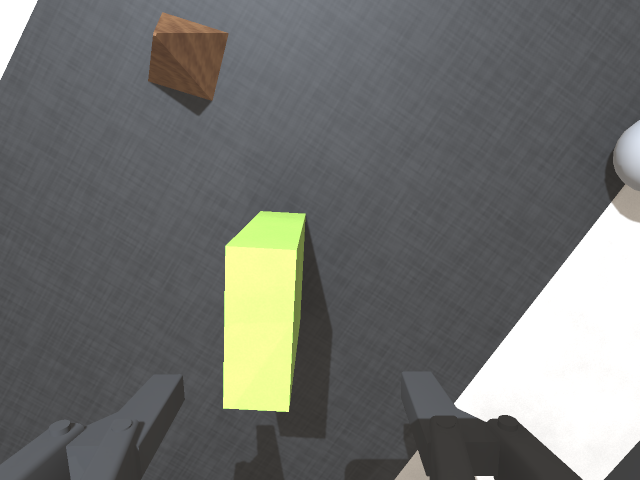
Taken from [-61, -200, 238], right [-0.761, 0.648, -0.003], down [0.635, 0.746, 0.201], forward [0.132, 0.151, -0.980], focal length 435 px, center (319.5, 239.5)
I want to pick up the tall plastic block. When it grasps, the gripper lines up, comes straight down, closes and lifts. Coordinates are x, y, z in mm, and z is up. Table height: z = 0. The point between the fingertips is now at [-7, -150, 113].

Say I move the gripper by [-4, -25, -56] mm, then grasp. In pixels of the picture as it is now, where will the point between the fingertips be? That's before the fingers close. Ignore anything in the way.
[269, 270]

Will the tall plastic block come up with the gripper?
Yes.
